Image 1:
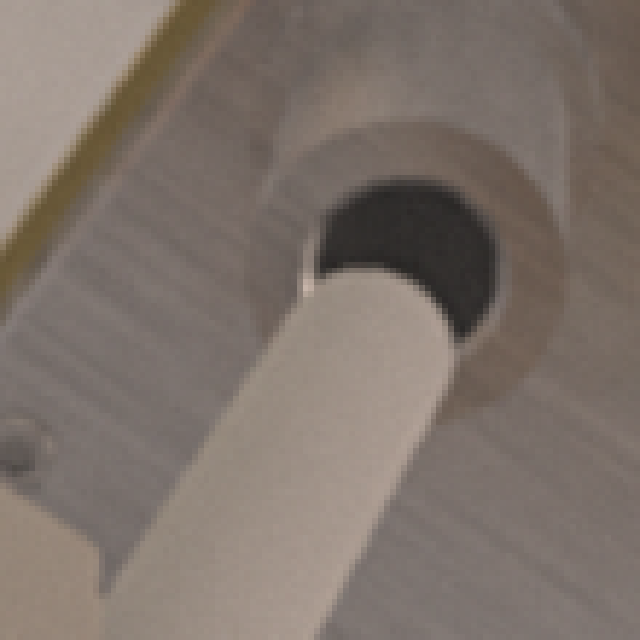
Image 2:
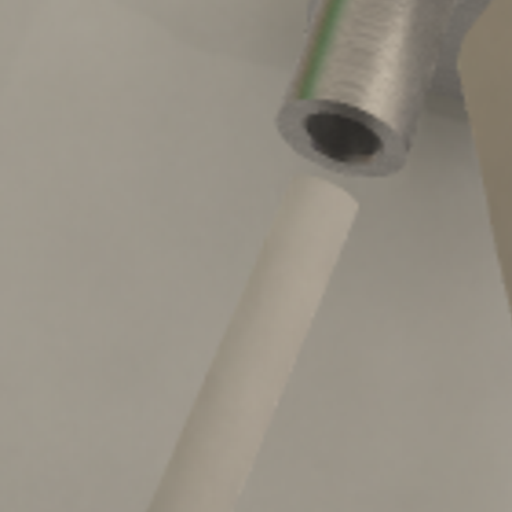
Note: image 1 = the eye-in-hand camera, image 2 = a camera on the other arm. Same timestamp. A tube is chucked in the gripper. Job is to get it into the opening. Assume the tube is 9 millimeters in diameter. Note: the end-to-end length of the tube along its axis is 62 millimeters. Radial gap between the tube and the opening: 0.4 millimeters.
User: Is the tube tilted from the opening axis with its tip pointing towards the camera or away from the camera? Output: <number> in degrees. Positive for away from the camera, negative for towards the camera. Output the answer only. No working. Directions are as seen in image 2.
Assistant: -9

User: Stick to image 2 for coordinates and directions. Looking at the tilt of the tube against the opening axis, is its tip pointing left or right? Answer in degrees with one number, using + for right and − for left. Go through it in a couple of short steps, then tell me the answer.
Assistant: Tip at [325, 193]
30 mm back along its center line: [228, 421]
If it were straight, that would be at [250, 418]
The difference has a component of 20.6 px left
At about 8.7 px/mm, that's 20.6 / 8.7 = 2.4 mm
Its rear end leans asin(2.4 / 30) = 5° that way, so its tip points right
Answer: 5

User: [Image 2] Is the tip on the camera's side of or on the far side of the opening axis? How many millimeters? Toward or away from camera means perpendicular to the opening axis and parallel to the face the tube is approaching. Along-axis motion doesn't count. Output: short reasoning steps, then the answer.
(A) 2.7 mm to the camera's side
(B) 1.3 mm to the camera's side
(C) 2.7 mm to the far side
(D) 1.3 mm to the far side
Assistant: Image 2: tip at [325, 193], opening at [341, 139]
Image 1: tip at [368, 350], opening at [405, 275]
Let g be the gap along the axis, d the offset away from image 2's camera, and s the offset to the right in image 2
s ≈ 0.2 mm
In image 2 it looks 6.9 mm out along the axis: 0.87 g + 0.49 d = 6.9
In image 1 it looks 4.1 mm out along the axis: 0.29 g + 0.78 d + 0.55 s = 4.1
Solving: g = 6.4 mm, d = 2.7 mm
Answer: C
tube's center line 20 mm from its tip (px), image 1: [278, 503]
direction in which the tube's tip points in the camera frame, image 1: [0.28, -0.42, 0.86]
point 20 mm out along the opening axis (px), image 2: [294, 280]
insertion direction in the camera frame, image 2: [0.31, -0.73, 0.60]
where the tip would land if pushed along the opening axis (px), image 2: [339, 149]
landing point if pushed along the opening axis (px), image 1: [374, 313]

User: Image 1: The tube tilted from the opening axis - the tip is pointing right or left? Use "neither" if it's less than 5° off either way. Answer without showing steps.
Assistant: right
